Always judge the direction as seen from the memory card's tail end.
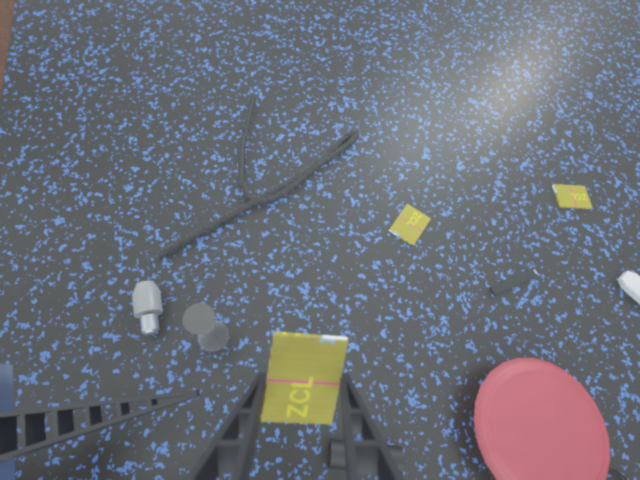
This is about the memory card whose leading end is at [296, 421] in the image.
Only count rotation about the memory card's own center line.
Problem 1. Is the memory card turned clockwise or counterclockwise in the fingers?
Counterclockwise

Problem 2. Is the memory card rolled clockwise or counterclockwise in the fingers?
Counterclockwise
